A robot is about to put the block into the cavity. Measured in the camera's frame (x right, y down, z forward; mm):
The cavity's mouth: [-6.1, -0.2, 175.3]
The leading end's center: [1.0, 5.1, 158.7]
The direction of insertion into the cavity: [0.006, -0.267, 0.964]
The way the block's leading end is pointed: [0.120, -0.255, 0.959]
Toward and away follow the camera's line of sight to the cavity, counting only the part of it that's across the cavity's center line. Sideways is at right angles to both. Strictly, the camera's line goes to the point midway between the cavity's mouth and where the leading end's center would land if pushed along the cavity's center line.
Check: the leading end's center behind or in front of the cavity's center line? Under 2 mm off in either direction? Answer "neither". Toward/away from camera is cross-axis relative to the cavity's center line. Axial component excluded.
neither

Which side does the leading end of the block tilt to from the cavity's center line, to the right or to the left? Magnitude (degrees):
right, 6.6°

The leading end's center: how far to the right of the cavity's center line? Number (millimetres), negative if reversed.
+7.2
